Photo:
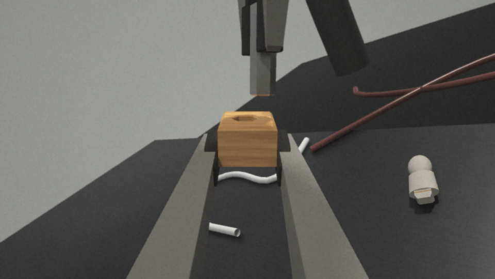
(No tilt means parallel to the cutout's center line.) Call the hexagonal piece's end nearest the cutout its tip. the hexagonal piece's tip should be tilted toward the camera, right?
no
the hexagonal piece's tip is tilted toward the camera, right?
yes
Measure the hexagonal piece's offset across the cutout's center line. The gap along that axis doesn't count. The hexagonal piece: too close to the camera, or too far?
Too far
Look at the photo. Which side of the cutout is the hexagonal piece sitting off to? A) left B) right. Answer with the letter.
B
